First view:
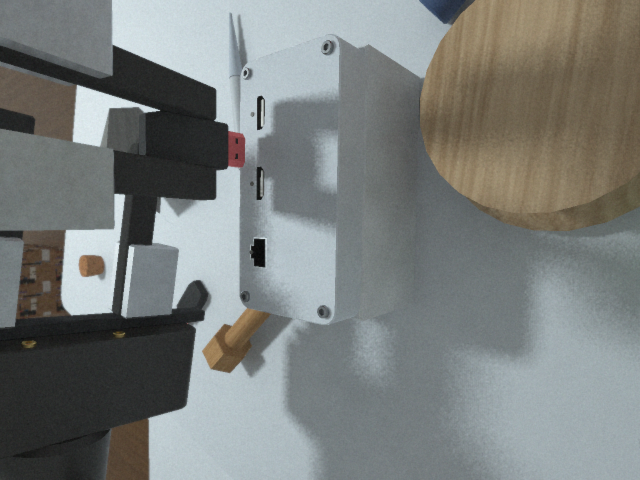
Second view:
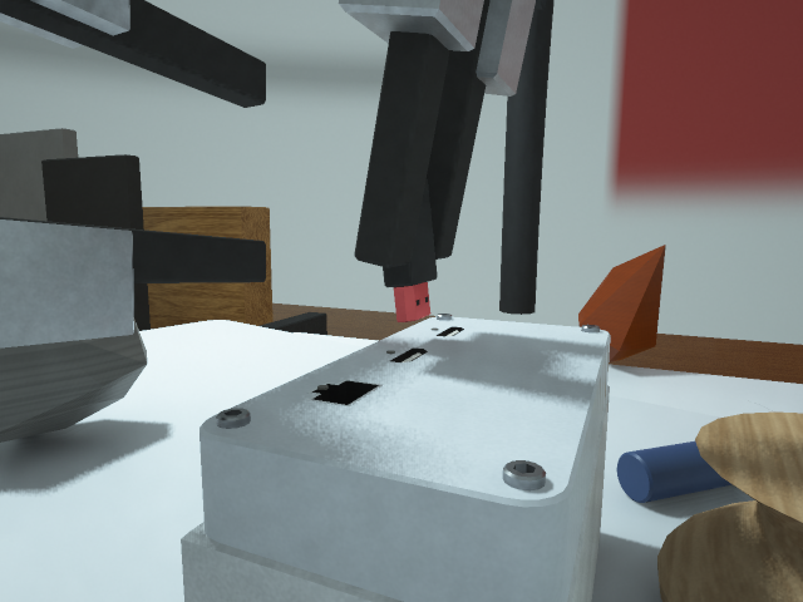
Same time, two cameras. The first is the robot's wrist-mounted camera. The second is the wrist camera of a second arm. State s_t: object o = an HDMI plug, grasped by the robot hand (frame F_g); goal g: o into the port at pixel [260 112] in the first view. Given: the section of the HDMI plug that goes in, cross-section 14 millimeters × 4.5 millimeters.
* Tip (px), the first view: (242, 150)
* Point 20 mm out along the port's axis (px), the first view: (222, 101)
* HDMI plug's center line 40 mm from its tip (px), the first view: (146, 135)
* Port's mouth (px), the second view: (451, 331)
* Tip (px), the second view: (416, 317)
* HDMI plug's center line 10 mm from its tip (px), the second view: (412, 279)
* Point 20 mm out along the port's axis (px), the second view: (453, 261)
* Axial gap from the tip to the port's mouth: 6.3 mm
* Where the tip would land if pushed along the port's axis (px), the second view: (415, 341)
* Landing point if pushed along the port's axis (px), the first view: (253, 152)
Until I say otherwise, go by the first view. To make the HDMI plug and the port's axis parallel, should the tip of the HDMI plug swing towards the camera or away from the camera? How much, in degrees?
Away, 7°
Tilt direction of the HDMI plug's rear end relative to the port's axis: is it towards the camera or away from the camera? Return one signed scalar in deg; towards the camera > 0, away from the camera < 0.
-7
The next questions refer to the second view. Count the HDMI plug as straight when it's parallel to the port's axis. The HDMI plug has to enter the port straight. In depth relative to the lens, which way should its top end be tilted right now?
Toward the lens
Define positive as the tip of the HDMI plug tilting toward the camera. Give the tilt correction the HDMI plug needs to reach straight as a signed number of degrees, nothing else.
-3
